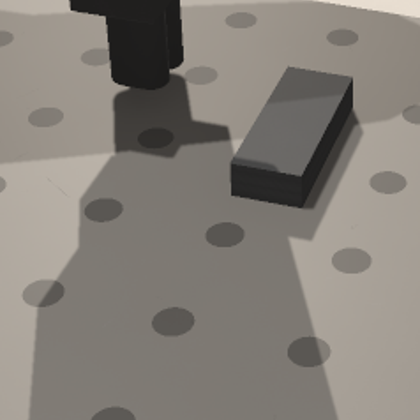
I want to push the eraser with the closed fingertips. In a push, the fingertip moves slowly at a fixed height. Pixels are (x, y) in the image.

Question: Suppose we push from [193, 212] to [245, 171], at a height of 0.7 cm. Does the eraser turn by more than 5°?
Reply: No
